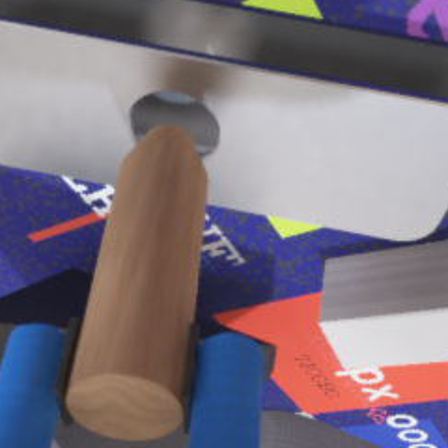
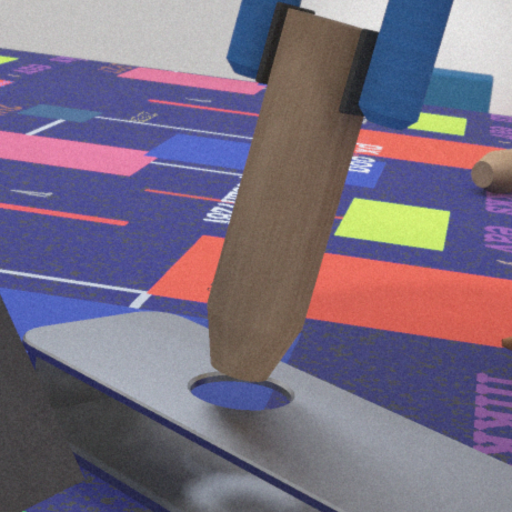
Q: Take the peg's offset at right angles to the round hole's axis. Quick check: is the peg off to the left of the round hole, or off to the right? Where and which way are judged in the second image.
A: It's off to the left.

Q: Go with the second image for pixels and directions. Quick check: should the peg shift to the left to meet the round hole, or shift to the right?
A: It should shift to the right.

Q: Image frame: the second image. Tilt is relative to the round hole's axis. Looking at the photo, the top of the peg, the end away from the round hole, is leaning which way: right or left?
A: right

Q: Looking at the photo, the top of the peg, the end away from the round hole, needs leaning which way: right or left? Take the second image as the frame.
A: left

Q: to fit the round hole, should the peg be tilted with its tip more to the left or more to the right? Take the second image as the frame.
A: right

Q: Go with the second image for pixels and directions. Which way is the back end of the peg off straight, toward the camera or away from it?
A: Away from the camera, by 2°.

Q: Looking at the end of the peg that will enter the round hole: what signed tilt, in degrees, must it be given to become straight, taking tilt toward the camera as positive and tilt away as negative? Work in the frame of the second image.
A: -2°
